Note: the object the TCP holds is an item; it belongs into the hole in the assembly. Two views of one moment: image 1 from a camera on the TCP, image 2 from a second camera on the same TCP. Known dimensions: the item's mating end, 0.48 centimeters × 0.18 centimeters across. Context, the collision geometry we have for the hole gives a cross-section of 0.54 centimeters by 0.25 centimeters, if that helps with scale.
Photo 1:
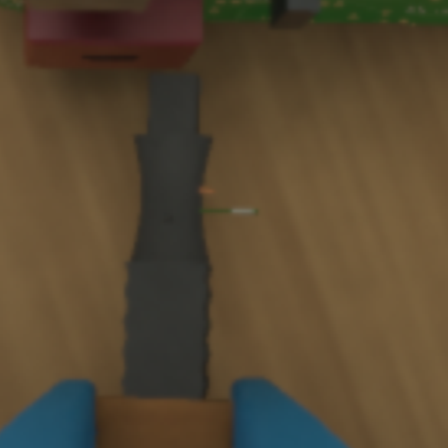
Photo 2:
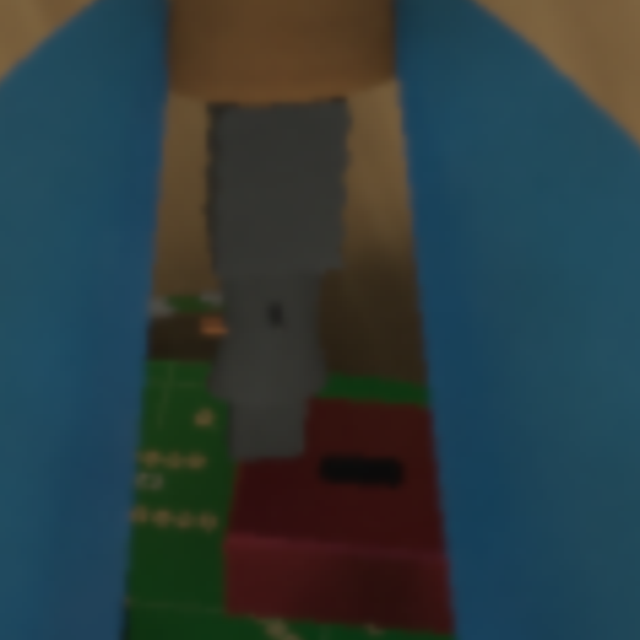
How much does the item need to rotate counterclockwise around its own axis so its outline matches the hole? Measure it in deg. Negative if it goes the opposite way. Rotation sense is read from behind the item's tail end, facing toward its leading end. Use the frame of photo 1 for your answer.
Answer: -14
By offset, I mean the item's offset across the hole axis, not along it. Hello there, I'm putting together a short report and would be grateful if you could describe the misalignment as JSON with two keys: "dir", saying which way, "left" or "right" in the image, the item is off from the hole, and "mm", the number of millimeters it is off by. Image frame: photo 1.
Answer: {"dir": "right", "mm": 6.1}
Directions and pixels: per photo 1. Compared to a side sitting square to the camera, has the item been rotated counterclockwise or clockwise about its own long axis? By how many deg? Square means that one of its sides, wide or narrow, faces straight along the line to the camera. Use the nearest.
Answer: Can't tell exactly from this view: somewhere between 7° clockwise and 23° counterclockwise. I'd look again from closer, or from another side.
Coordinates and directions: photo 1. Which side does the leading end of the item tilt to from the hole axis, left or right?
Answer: right
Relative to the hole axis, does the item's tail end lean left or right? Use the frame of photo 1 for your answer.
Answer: left
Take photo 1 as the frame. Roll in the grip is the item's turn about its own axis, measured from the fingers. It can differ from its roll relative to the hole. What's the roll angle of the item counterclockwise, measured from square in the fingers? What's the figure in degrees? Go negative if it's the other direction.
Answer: 7
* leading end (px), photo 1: [175, 75]
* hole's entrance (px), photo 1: [110, 57]
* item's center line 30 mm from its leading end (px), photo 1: [165, 396]
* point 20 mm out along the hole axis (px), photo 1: [111, 271]
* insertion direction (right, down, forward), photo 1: [-0.01, -1.00, 0.06]
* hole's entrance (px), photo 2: [361, 470]
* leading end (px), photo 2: [264, 447]
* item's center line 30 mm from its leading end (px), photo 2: [279, 75]
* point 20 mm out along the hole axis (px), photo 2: [364, 228]
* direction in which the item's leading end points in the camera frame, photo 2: [-0.03, 0.85, 0.52]
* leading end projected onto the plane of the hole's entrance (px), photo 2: [264, 465]
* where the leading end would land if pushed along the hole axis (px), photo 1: [174, 57]
